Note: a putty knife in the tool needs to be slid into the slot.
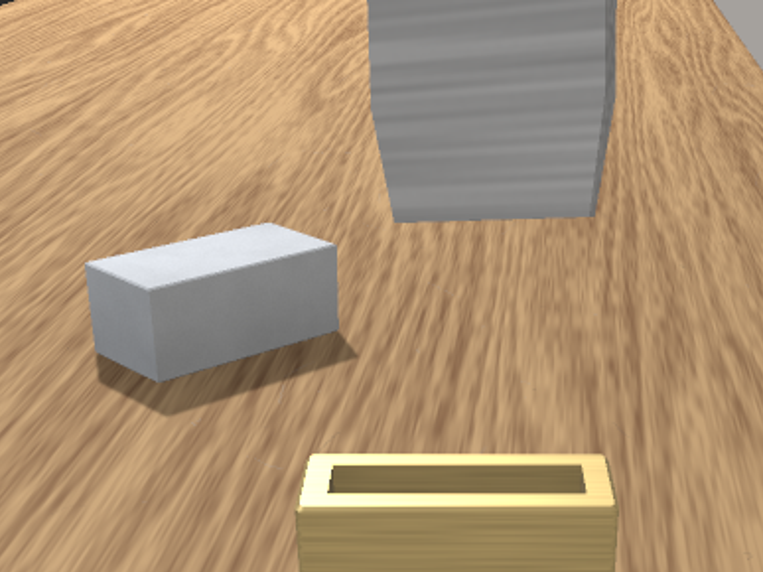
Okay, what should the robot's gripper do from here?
Swing the putty knife's rear end 16° closer to the camera, pivoting on its tip. Roll it 24° counterclockwise, as seen from its rear end. Shift the putty knife 2.6 mm left and 4.4 mm farther from the camera. Then guide it straight in.
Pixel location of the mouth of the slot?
(457, 479)
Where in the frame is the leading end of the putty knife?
(491, 219)
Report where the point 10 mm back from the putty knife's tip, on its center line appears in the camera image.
(489, 73)
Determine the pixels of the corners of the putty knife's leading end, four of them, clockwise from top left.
(394, 222), (589, 216), (594, 216), (401, 222)
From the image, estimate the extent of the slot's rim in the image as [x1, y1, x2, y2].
[326, 464, 587, 494]
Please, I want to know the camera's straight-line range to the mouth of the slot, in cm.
11.4 cm
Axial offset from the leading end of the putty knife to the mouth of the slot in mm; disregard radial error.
22.9 mm
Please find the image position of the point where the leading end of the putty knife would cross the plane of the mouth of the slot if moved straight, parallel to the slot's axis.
(488, 502)
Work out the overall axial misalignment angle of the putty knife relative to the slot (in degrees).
16°
